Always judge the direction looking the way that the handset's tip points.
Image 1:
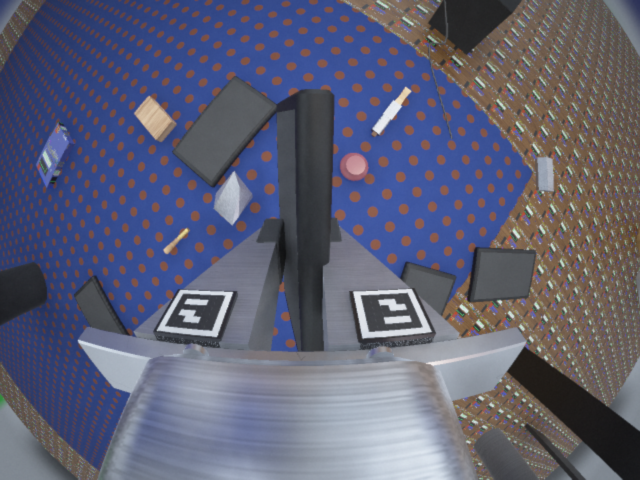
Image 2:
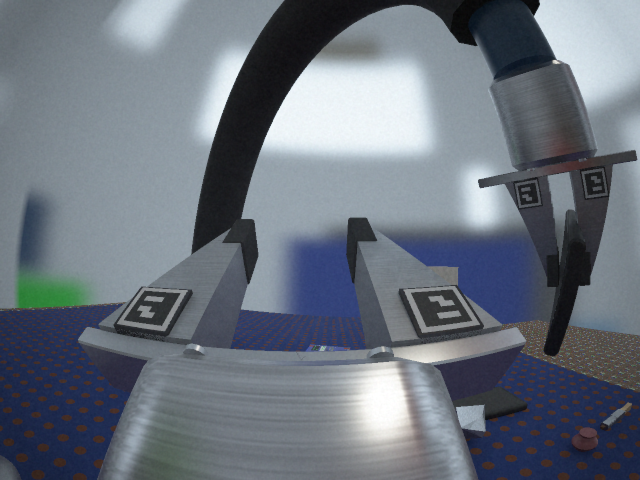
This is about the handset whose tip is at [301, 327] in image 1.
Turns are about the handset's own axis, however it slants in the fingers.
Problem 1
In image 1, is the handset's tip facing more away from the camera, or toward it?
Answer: Away
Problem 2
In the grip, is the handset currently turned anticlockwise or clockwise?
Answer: Anticlockwise
